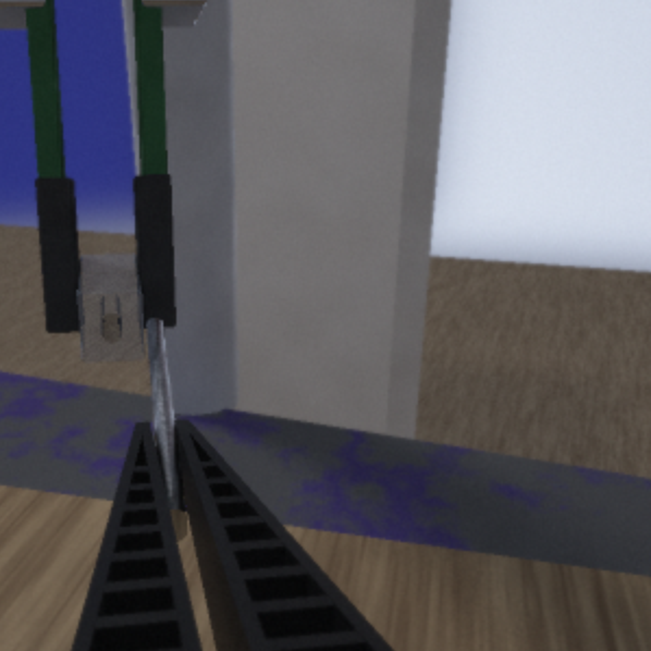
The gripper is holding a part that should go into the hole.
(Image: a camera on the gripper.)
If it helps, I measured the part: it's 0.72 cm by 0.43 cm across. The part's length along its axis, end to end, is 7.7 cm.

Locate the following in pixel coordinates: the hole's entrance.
(111, 327)
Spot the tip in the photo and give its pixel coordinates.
(155, 330)
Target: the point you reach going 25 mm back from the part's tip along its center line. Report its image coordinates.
(159, 378)
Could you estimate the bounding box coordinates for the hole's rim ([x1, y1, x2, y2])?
[101, 312, 122, 342]
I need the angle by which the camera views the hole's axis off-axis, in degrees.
20
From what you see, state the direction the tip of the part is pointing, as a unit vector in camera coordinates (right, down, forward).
[-0.08, -0.50, 0.86]
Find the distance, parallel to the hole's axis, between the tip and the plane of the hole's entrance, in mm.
2.1 mm
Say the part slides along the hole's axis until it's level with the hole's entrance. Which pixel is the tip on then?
(154, 327)
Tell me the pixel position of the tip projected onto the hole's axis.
(111, 330)
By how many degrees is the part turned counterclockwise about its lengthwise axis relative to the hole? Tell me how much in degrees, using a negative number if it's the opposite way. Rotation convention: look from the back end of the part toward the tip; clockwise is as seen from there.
0
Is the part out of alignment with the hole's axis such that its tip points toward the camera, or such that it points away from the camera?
Toward
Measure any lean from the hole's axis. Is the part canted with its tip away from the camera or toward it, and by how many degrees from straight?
Tip toward the camera, 5°
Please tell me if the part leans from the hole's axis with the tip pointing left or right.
Right
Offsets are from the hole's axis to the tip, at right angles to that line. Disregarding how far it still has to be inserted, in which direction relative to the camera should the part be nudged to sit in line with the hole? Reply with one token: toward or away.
toward
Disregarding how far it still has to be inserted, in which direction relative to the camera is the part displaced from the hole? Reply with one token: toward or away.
away
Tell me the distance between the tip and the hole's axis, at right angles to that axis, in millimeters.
10.9
